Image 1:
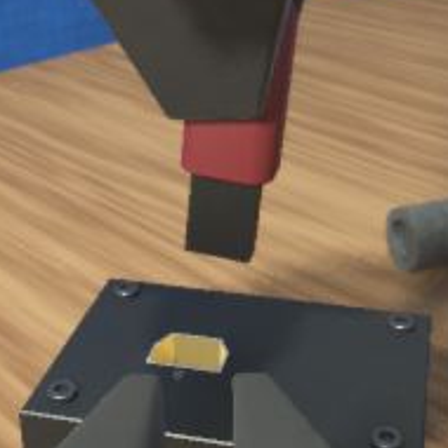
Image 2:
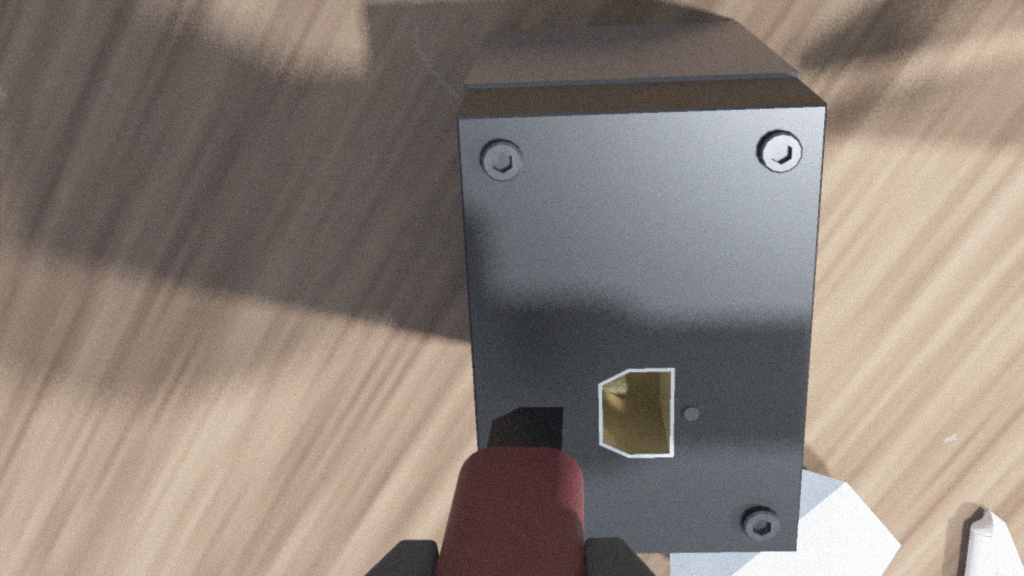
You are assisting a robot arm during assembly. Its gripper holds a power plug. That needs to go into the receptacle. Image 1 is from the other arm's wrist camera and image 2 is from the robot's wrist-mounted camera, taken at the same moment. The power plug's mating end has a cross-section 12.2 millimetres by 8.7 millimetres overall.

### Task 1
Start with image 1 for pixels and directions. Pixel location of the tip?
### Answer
(222, 247)
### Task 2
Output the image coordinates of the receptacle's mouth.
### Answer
(190, 351)
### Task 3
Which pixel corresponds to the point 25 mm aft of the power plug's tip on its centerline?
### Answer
(235, 123)
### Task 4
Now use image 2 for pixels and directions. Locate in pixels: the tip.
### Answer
(528, 452)
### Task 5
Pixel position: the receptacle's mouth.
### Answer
(636, 413)
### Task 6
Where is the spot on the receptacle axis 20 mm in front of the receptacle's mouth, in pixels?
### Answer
(648, 495)
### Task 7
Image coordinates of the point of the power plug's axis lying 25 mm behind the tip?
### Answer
(517, 558)
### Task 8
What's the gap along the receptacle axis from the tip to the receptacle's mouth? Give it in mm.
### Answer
14.1 mm
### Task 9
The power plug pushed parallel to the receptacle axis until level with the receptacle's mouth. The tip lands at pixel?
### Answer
(531, 398)
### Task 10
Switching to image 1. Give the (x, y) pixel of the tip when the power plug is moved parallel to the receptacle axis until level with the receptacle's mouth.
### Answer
(222, 311)
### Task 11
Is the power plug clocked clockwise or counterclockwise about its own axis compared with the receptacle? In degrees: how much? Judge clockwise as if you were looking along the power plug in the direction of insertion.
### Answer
Clockwise, 0.8°
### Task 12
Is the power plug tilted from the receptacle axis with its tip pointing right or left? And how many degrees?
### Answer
Left, 5.7°
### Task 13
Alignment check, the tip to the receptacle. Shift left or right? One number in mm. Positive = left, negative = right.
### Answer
6.1
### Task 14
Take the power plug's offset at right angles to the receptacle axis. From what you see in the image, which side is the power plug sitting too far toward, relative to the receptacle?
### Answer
The right
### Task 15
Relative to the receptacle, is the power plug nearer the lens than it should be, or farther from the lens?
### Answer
Farther
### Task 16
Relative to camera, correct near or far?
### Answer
Near
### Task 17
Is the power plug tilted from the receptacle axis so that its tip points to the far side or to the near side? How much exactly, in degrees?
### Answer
Far side, 0.6°
